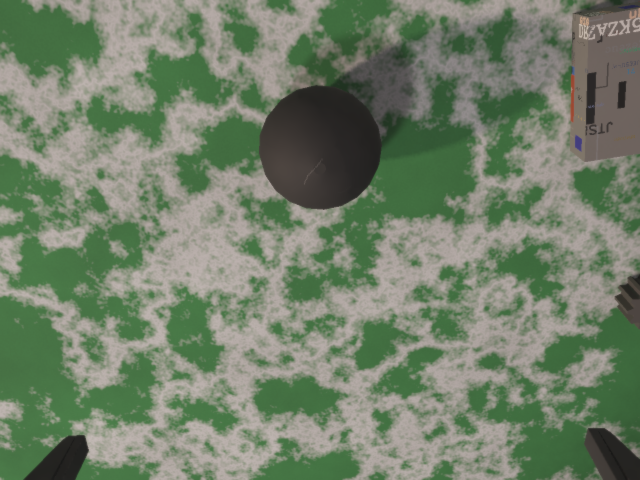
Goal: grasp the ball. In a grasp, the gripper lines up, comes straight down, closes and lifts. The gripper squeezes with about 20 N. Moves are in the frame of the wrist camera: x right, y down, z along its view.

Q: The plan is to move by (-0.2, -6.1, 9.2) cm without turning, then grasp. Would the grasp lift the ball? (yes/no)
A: no

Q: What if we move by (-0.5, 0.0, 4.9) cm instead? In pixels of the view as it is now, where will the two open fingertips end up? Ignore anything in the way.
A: (140, 380) and (486, 375)
